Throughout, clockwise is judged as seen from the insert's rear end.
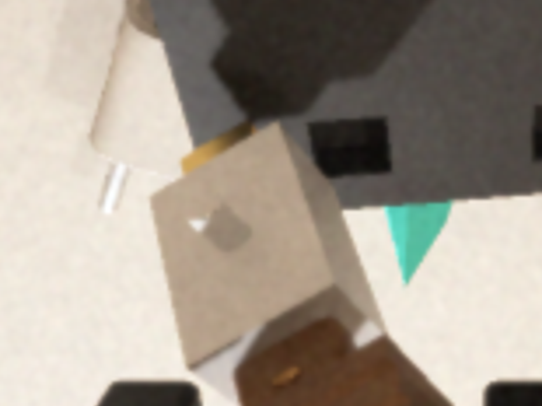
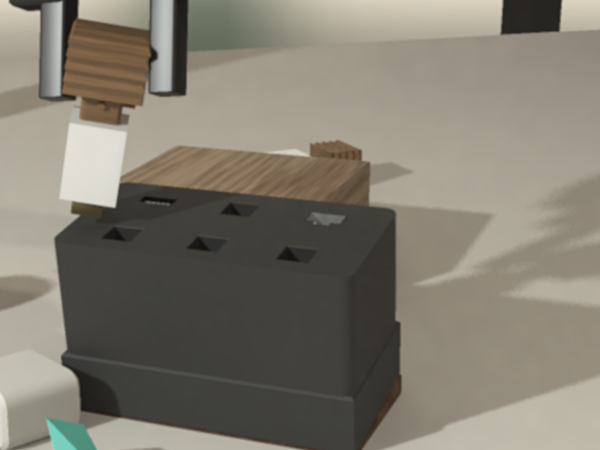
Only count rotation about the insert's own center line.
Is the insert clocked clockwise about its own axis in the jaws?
No

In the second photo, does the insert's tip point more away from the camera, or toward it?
Away
